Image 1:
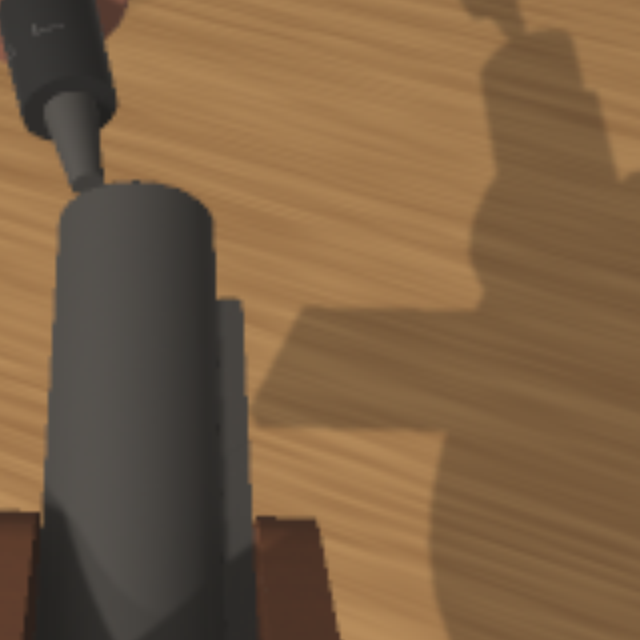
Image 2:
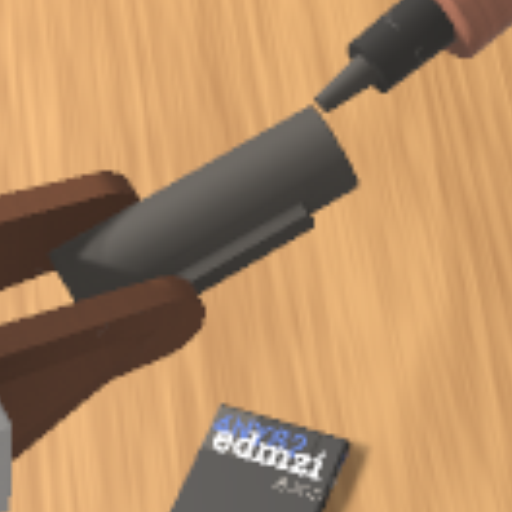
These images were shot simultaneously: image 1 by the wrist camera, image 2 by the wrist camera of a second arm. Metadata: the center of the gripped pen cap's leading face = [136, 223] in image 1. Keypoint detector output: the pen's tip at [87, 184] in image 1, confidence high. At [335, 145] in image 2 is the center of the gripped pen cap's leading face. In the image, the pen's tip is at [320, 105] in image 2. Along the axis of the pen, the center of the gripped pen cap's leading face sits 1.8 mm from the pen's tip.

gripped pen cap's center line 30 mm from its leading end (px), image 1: [132, 529]
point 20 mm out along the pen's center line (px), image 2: [221, 183]
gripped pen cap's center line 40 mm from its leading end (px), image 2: [107, 275]
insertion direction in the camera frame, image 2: [0.68, -0.61, 0.40]
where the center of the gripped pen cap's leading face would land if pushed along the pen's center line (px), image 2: [344, 138]
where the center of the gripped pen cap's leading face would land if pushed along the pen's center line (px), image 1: [132, 209]
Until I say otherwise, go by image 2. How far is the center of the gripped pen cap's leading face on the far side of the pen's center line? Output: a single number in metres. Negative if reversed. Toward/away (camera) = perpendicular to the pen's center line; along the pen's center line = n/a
0.0021
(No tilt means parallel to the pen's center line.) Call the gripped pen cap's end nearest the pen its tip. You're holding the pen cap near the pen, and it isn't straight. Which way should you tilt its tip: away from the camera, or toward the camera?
away
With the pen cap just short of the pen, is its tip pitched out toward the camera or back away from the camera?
Out toward the camera
